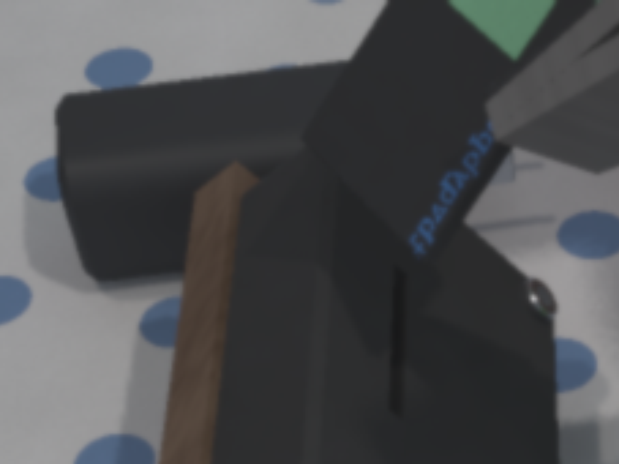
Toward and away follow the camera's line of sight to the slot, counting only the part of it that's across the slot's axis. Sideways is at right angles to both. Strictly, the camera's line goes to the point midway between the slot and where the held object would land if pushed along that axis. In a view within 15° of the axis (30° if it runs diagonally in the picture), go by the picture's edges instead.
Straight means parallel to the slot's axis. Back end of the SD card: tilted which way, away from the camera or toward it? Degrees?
Away from the camera, 15°
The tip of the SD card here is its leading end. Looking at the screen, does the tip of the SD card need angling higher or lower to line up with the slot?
Higher
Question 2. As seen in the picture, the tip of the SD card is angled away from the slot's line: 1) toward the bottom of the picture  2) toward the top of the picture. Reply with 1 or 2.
1
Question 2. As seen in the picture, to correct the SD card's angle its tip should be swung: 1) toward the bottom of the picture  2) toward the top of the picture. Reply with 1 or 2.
2
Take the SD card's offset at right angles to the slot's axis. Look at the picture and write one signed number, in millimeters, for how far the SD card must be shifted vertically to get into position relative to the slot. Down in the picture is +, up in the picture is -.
+14.5 mm
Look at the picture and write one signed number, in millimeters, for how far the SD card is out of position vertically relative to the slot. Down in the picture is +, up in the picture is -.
-14.5 mm
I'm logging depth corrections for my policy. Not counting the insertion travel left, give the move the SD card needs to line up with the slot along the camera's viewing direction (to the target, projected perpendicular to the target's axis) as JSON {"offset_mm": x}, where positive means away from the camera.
{"offset_mm": 8.7}
